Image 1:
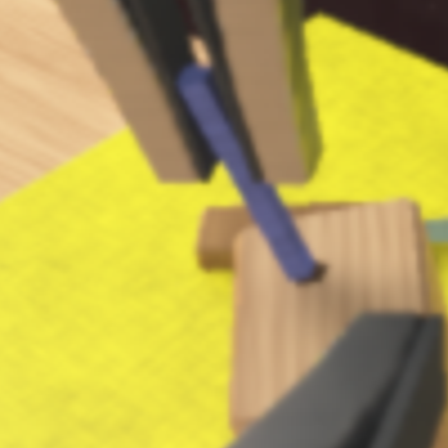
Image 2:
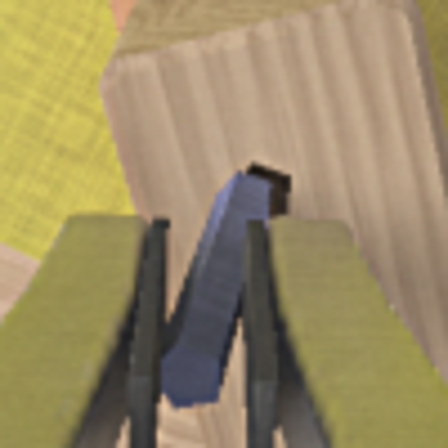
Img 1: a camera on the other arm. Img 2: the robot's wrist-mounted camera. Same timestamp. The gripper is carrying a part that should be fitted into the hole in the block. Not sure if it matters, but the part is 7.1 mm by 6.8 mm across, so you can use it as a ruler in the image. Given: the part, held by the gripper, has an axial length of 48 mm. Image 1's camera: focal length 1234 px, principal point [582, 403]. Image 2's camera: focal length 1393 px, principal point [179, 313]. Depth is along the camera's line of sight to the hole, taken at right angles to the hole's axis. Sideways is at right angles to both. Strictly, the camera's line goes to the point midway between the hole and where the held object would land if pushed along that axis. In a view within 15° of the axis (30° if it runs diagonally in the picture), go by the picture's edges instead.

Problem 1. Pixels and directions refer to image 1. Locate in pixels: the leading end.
[299, 269]
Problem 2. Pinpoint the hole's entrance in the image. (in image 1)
[310, 272]
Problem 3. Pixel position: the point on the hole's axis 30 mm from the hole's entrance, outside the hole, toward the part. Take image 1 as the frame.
[266, 154]
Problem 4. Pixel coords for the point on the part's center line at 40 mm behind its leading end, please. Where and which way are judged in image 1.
[213, 113]
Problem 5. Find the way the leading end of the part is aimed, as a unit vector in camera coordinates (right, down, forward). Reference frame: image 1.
[0.22, 0.63, 0.75]
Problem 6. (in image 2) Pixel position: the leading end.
[245, 197]
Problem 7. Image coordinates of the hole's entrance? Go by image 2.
[262, 193]
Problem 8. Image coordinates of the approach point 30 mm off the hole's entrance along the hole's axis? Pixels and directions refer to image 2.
[262, 283]
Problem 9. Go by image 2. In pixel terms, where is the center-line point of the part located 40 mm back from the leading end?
[200, 339]
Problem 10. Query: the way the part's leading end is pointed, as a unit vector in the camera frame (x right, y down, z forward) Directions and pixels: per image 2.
[0.16, -0.43, 0.89]
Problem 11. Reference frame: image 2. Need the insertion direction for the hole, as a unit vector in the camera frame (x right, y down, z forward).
[0.05, -0.40, 0.92]
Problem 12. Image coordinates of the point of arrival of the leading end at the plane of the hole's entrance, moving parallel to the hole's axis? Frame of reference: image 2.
[246, 195]
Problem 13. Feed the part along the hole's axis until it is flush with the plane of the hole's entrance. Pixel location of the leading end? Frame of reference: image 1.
[300, 273]
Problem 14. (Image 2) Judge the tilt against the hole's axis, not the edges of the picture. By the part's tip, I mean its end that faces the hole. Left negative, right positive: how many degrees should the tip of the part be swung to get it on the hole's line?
-6°
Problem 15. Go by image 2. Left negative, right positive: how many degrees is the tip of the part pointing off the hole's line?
6°
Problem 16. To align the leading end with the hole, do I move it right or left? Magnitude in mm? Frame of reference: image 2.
Right, 2.0 mm
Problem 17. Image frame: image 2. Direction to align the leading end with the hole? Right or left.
Right
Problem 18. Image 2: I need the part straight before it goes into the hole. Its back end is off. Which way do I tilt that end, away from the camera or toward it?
Toward the camera.
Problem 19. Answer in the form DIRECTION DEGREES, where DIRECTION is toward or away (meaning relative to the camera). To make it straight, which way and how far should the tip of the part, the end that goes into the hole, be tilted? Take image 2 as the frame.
away 2
